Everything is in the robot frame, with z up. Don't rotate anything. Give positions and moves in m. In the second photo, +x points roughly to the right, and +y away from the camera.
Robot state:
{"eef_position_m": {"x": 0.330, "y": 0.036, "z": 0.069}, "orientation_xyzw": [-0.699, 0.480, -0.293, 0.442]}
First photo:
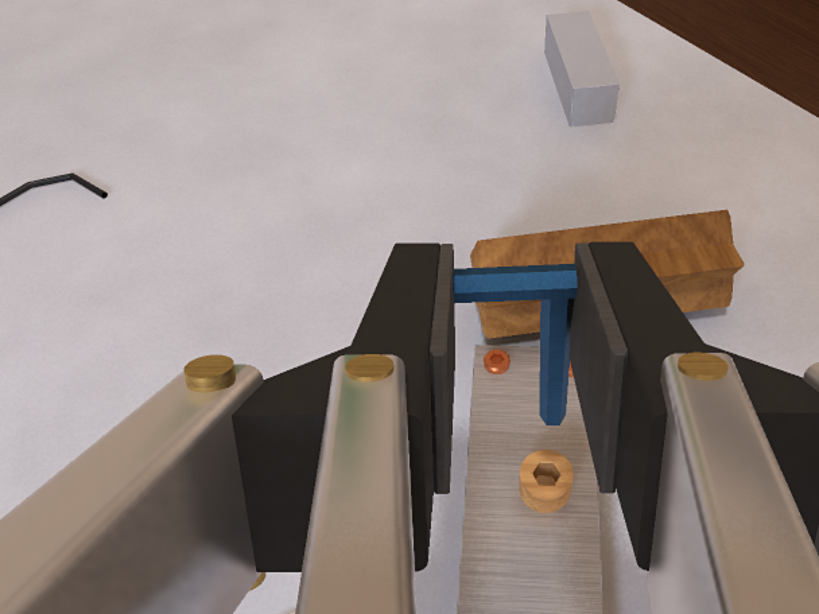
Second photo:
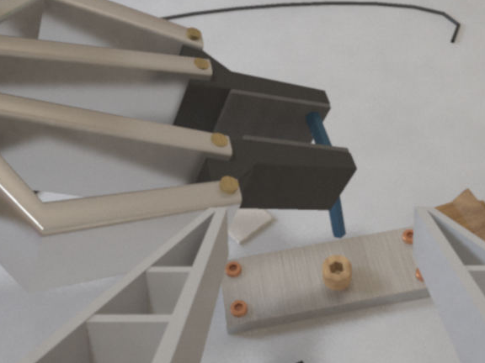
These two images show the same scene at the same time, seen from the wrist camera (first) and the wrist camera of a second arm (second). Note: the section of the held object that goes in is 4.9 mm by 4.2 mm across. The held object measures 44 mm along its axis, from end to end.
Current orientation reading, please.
[-0.699, 0.480, -0.293, 0.442]
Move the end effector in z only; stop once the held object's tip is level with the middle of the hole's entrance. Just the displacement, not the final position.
{"x": 0.000, "y": 0.000, "z": -0.021}
